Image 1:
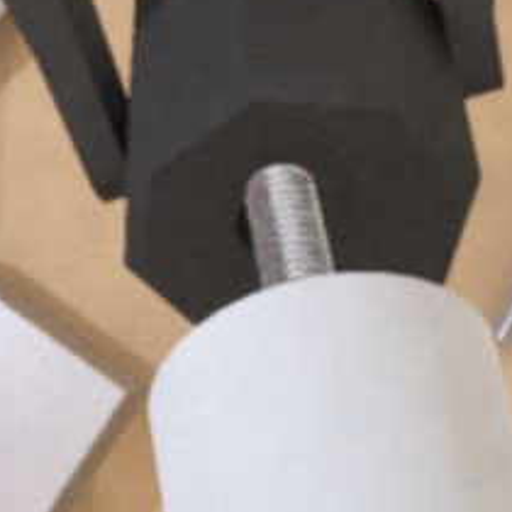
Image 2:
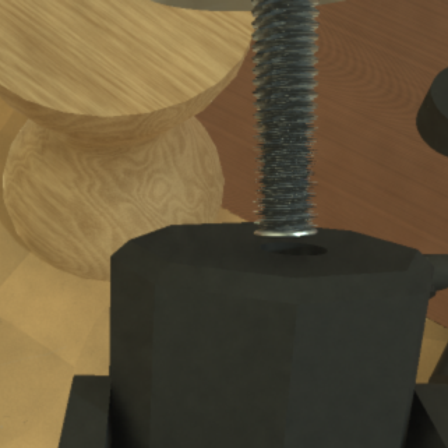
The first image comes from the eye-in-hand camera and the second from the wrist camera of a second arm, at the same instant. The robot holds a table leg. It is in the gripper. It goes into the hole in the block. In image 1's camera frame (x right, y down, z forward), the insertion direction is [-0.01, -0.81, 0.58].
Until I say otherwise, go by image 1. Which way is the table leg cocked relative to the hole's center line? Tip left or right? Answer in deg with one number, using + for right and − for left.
-5
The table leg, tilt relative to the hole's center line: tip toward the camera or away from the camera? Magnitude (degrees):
Toward, 5°
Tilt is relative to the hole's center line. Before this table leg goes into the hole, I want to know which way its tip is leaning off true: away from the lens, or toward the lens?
Toward the lens
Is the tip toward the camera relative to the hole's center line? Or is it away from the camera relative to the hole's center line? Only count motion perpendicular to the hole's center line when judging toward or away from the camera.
Toward
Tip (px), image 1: (278, 189)
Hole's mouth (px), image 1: (272, 225)
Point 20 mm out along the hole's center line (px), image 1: (284, 390)
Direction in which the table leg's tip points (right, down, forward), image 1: [-0.11, -0.85, 0.52]
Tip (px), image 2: (285, 234)
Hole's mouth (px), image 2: (293, 248)
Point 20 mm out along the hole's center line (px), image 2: (314, 34)
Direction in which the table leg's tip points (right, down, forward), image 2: [0.05, 0.97, 0.22]
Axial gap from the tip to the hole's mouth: 2.4 mm
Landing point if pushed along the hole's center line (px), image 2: (283, 259)
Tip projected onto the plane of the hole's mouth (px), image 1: (277, 171)
